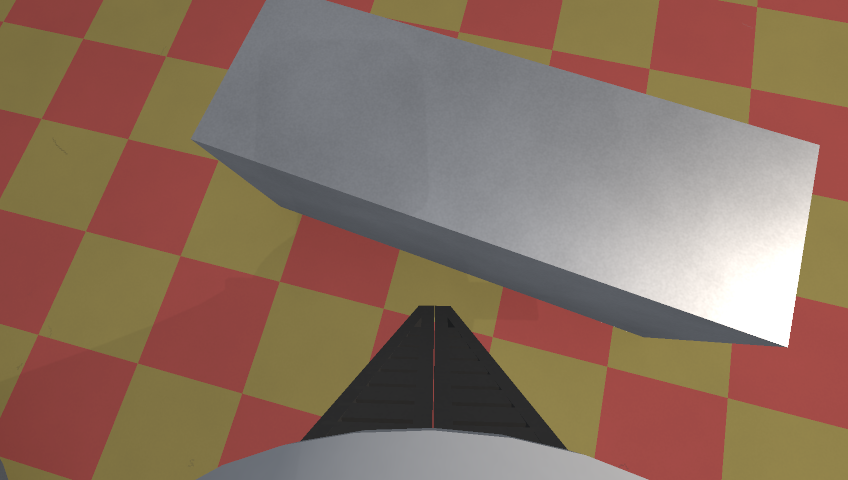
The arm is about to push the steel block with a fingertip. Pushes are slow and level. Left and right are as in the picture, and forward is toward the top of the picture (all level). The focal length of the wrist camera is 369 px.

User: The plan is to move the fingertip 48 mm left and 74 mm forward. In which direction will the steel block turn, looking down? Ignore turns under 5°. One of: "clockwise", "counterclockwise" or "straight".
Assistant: clockwise
